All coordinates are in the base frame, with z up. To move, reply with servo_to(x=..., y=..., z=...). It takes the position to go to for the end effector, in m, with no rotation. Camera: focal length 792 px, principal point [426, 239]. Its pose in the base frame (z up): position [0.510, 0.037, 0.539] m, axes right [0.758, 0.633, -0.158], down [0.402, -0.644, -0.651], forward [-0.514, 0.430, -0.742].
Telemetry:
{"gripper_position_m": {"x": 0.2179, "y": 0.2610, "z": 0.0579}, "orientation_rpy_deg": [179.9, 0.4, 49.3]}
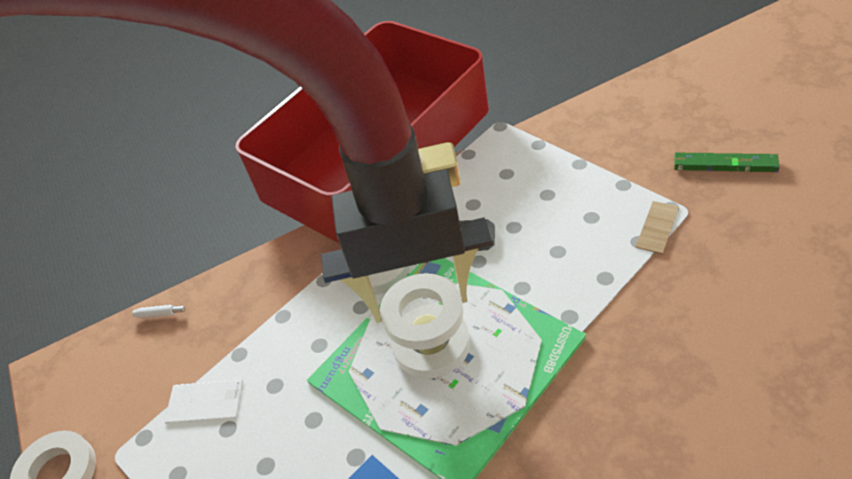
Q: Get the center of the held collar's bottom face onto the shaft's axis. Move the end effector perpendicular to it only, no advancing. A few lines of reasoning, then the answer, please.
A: Now at {"x": 0.2179, "y": 0.2610, "z": 0.0579}
Move by {"x": -0.0007, "y": 0.0008, "z": 0.0000}
x: 0.2179 - 0.0007 = 0.2172
y: 0.2610 + 0.0008 = 0.2618
z: 0.0579 + 0.0000 = 0.0579
Answer: servo_to(x=0.2172, y=0.2618, z=0.0579)
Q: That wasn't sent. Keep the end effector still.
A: servo_to(x=0.2179, y=0.2610, z=0.0579)
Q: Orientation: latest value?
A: [179.9, 0.4, 49.3]
